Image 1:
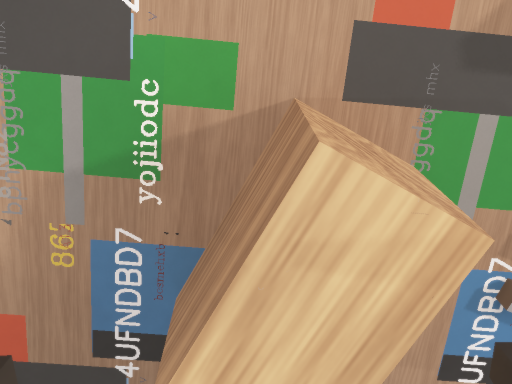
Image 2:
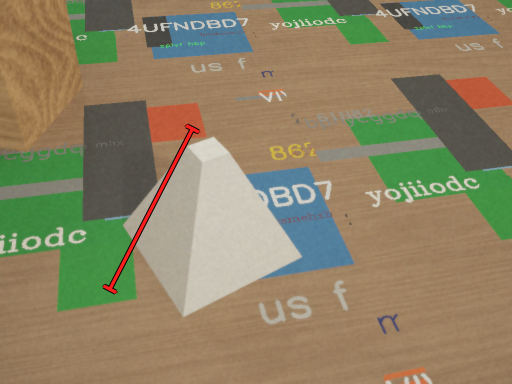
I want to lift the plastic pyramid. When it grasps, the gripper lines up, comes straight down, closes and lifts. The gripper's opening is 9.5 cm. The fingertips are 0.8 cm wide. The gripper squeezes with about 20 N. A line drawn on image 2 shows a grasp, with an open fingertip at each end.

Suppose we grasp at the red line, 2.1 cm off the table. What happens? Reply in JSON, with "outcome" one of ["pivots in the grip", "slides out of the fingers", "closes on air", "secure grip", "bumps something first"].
{"outcome": "slides out of the fingers"}
